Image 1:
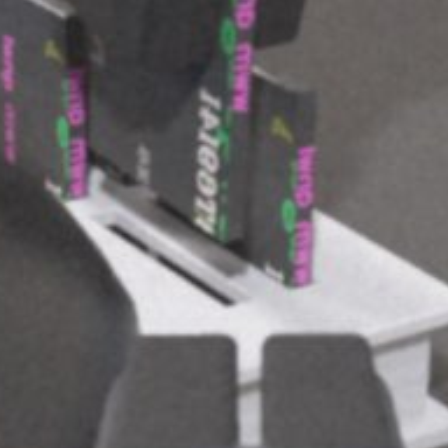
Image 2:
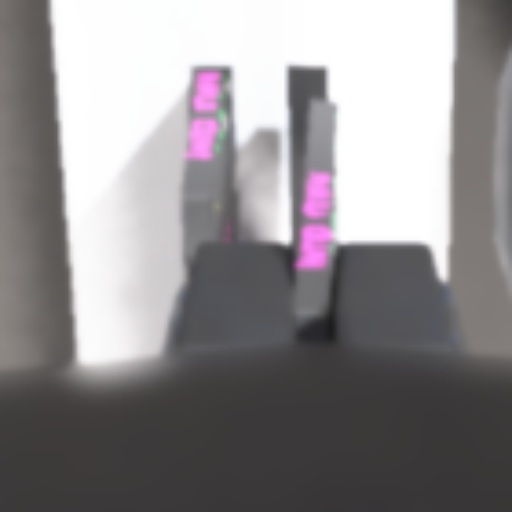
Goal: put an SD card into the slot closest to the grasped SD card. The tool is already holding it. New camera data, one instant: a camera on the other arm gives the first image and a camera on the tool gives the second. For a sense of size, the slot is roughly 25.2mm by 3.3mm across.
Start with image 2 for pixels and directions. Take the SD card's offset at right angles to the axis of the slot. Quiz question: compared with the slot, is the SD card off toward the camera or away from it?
Toward it
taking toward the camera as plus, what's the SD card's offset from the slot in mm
+1.2 mm
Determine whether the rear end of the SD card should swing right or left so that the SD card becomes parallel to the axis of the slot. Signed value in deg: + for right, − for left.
1
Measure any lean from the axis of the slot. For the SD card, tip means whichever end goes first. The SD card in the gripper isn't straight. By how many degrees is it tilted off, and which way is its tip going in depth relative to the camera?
3°, tip away from the camera
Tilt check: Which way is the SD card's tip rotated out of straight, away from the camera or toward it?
The tip is rotated 3° away from the camera.
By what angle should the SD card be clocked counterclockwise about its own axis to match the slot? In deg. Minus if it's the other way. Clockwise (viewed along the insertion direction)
0
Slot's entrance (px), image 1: x=168, y=255
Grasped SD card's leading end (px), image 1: x=162, y=192
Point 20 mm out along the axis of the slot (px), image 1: x=168, y=57
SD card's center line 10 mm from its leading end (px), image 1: x=167, y=93
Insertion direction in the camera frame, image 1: [-0.02, 0.89, 0.46]
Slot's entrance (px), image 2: x=308, y=212
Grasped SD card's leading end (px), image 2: x=325, y=246
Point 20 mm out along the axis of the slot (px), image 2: x=304, y=350
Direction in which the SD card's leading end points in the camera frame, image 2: [0.03, -0.48, 0.88]
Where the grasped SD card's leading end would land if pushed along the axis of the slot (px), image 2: x=326, y=199
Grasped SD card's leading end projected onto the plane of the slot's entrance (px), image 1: x=163, y=262
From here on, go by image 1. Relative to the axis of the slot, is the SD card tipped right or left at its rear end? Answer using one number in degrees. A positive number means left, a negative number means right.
-2
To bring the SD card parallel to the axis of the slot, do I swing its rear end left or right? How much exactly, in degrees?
Left, 2°
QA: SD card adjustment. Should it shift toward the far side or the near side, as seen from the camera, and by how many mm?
Far side, 1.7 mm
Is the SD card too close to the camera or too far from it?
Too close
